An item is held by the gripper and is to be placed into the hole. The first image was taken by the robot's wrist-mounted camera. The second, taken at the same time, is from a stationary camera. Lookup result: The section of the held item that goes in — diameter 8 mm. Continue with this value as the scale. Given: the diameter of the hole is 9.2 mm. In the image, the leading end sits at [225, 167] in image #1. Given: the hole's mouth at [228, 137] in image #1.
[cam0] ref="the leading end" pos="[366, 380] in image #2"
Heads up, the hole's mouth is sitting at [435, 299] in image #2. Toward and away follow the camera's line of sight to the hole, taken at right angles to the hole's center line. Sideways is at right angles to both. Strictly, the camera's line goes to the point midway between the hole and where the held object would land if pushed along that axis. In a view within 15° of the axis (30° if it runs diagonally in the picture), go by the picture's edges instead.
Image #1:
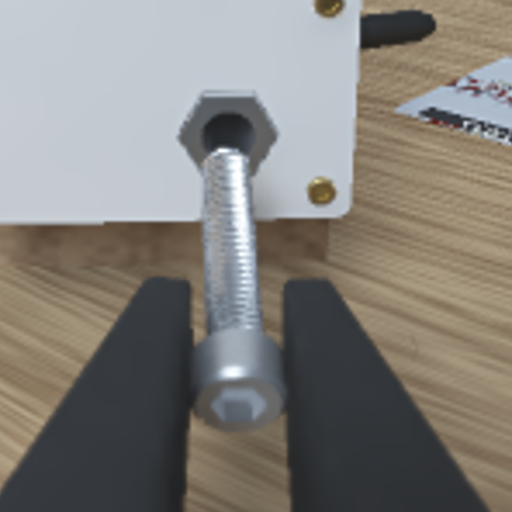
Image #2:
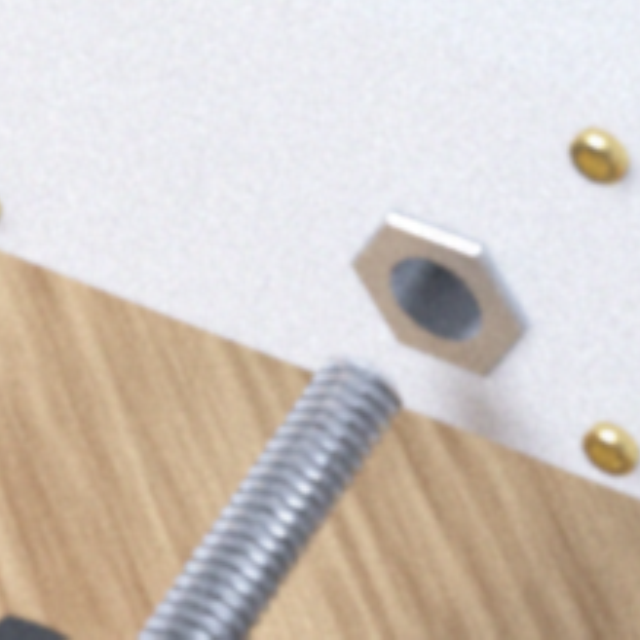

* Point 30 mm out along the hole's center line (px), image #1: [238, 214]
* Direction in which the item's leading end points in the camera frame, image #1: [-0.07, -0.58, 0.81]
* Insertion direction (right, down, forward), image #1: [-0.09, -0.39, 0.91]
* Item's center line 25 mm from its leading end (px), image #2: [207, 616]
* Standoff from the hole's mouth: 10 mm
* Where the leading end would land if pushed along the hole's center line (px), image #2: [427, 307]
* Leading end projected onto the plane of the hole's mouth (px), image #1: [223, 144]

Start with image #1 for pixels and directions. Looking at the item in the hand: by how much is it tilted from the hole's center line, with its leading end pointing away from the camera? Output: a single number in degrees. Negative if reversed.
-12

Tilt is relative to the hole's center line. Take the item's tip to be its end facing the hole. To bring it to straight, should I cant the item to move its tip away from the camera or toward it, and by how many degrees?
Tip away from the camera, 12°

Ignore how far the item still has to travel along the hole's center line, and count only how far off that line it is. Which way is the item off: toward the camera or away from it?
Away from the camera, 1 mm.

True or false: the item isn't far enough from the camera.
False

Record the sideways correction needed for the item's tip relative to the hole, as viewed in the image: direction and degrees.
Left, 2°

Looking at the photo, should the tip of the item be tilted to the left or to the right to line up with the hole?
To the left.

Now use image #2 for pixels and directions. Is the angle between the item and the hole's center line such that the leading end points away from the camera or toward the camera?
Toward

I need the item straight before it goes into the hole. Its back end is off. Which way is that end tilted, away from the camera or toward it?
Away from the camera.

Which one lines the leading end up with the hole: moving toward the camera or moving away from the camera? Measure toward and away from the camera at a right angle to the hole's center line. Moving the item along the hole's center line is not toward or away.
Toward
